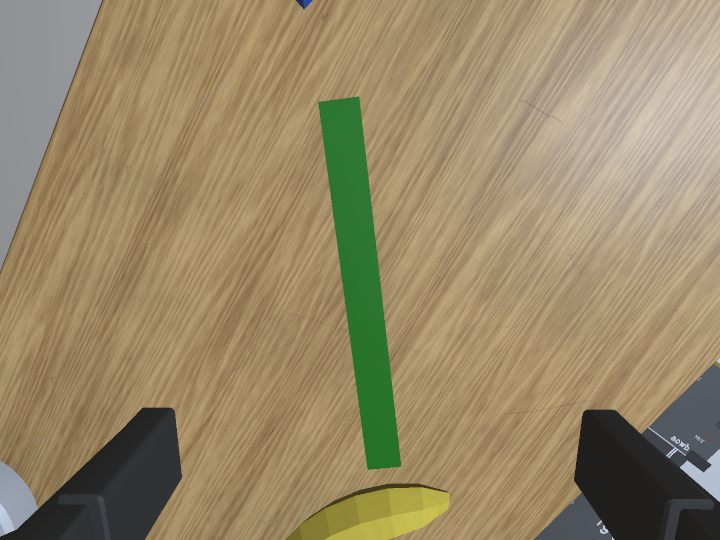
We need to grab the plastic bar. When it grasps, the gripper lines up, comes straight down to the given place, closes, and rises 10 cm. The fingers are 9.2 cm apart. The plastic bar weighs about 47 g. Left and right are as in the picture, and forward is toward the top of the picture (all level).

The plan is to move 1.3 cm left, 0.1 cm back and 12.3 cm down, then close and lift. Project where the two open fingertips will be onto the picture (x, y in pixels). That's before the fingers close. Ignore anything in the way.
(256, 297) and (433, 297)

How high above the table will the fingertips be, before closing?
0.6 cm

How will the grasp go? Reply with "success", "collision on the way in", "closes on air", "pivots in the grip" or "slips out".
success

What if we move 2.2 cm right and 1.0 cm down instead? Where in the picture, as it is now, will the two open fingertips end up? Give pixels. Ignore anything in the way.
(281, 419) and (643, 421)

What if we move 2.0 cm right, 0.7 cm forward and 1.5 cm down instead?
(278, 384) and (629, 386)
